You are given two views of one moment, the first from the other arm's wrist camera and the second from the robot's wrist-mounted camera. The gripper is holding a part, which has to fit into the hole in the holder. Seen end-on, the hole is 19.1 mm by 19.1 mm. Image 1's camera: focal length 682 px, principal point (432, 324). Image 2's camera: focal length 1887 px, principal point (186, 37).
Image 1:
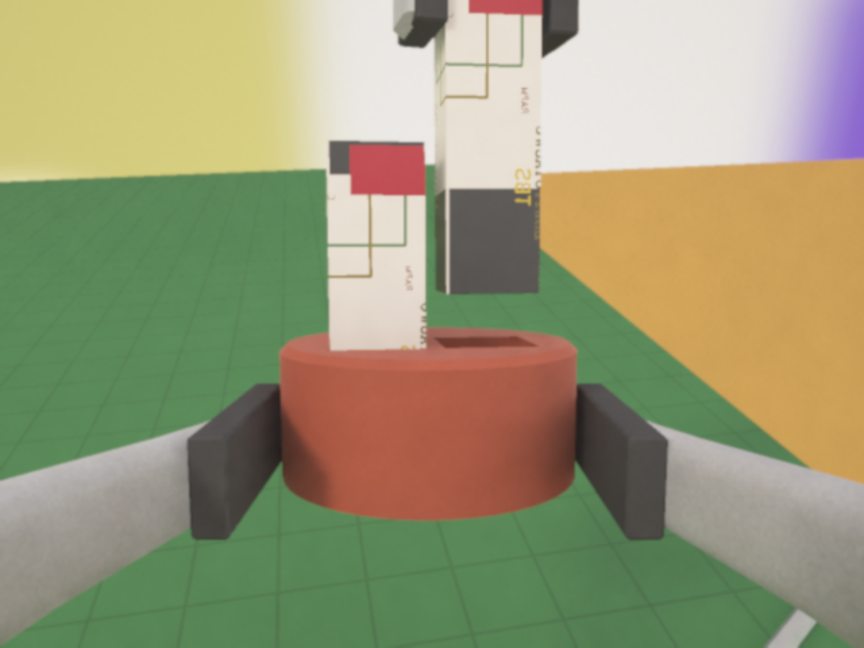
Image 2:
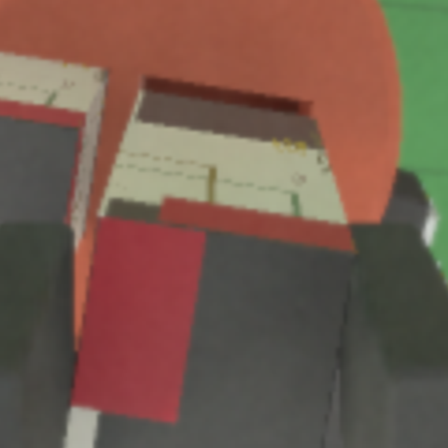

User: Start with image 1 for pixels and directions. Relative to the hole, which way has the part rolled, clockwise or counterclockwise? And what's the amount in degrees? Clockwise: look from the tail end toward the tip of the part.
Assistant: 0°
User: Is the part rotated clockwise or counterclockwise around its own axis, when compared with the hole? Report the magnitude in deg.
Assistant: 0°
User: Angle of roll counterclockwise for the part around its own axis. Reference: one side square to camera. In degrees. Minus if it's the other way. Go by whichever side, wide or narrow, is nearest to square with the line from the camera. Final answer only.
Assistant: 11
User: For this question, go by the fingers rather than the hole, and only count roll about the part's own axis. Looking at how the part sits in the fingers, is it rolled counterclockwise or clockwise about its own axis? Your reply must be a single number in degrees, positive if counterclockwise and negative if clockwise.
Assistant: -9
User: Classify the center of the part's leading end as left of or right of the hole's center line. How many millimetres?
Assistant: Right, 0.1 mm
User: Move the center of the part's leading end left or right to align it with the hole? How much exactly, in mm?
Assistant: Left, 0.1 mm
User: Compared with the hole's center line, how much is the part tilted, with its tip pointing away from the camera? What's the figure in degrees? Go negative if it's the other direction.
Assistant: 0
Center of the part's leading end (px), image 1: (484, 291)
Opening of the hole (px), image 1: (483, 341)
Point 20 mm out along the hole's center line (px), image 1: (484, 246)
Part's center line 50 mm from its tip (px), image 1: (484, 44)
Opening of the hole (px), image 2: (213, 173)
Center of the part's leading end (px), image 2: (214, 190)
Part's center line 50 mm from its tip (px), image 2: (209, 313)
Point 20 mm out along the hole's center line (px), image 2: (212, 209)
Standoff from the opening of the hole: 10.6 mm
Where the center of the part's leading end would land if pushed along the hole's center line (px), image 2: (214, 172)
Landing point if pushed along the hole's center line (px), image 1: (484, 341)
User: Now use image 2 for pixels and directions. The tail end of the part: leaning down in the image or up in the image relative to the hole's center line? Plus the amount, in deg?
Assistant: 0°
